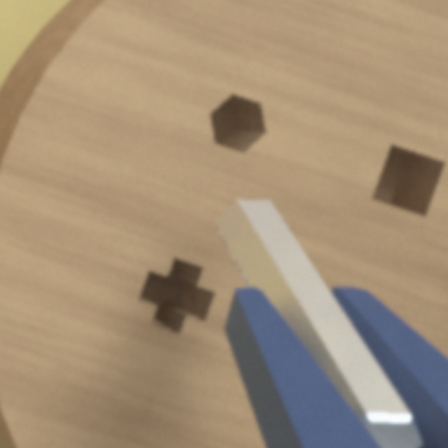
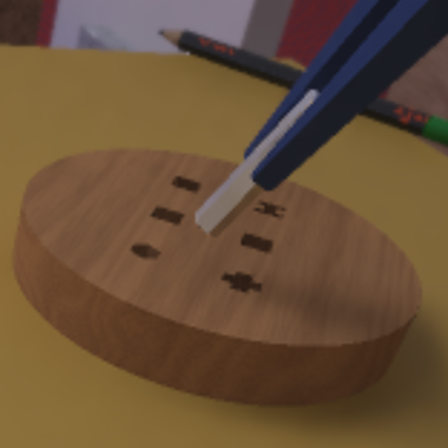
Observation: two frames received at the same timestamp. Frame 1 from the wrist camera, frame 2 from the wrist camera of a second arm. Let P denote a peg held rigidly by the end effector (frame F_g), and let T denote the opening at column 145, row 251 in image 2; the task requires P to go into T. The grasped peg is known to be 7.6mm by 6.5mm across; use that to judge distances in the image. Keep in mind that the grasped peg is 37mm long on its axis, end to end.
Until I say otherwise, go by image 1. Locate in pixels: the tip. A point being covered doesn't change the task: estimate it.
(246, 221)
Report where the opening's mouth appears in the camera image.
(238, 123)
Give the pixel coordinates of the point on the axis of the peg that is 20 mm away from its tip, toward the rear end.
(310, 328)
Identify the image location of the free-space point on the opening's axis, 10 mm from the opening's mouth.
(278, 128)
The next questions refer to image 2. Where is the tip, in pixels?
(205, 226)
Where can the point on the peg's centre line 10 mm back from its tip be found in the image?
(235, 194)
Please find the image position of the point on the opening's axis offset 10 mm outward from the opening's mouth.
(156, 212)
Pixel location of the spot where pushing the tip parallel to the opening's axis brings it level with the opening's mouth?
(192, 266)
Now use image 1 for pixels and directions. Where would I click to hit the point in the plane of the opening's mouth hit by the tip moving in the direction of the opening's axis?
(207, 209)
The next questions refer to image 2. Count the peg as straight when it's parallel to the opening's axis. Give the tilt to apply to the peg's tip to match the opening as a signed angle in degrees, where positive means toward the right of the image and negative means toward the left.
+25°
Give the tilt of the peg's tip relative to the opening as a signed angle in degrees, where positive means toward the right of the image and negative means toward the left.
-25°
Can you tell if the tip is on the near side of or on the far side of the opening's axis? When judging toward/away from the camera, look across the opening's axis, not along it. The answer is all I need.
Near side
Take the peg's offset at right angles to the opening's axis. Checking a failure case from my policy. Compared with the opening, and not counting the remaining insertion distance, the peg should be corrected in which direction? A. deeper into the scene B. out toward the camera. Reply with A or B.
A
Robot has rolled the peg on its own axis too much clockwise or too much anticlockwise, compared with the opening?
anticlockwise
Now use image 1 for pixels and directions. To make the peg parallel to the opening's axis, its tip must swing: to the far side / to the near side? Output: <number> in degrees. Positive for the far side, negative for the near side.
-1
